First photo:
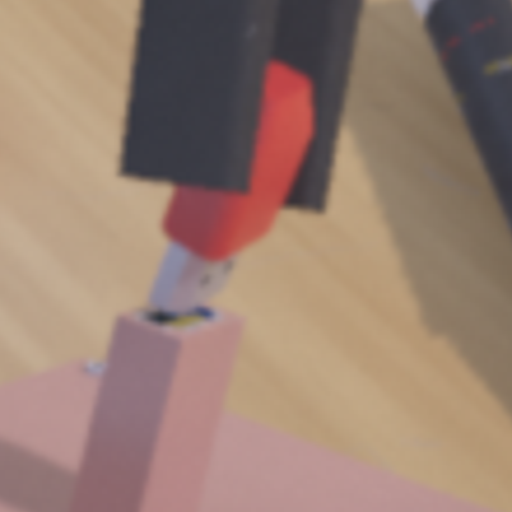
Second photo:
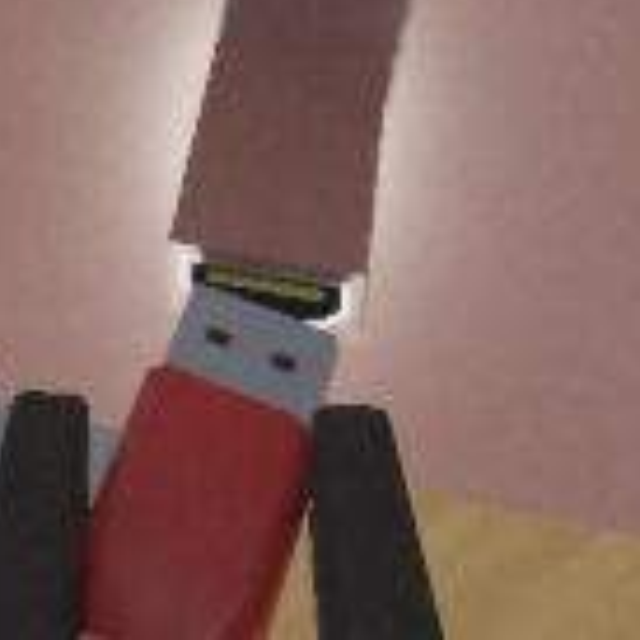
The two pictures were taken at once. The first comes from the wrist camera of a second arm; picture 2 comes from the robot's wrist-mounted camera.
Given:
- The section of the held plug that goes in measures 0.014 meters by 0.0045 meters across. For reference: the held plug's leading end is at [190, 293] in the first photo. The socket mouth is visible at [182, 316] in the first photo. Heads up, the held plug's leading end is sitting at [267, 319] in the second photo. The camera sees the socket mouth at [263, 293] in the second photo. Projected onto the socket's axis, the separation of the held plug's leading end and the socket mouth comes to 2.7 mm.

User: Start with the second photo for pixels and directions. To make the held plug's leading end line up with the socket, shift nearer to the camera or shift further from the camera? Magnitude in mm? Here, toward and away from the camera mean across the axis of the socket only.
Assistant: 0 mm
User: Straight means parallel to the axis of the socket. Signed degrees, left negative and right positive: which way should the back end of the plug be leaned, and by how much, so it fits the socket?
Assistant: +10°
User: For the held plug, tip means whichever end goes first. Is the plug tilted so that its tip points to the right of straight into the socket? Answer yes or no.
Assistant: yes
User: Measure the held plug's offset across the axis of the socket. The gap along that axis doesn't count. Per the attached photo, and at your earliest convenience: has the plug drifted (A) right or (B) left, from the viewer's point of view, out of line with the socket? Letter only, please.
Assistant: A
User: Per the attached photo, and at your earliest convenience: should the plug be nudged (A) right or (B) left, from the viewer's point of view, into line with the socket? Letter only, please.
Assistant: B
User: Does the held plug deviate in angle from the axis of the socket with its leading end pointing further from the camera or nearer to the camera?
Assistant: nearer
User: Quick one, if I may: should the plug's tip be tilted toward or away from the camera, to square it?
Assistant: Away
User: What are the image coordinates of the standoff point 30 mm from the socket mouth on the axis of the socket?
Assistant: [207, 623]
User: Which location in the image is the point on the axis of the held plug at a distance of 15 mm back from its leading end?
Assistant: [209, 482]
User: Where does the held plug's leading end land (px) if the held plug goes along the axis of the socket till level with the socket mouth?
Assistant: [271, 294]
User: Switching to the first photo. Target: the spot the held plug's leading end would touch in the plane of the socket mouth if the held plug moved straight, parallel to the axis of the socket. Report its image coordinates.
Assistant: [184, 315]
